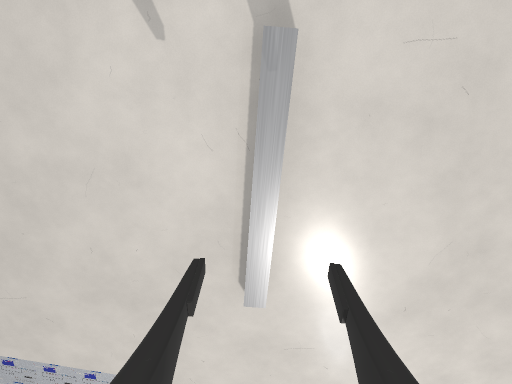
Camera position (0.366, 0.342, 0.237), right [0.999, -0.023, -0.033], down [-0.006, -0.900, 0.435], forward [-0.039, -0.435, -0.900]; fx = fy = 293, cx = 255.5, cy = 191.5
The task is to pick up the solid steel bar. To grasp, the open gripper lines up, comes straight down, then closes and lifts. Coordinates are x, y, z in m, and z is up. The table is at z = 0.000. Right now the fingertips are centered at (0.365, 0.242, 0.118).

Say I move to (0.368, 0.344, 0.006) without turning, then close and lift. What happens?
It swings in the fingers, since they grip too far from its center of mass.
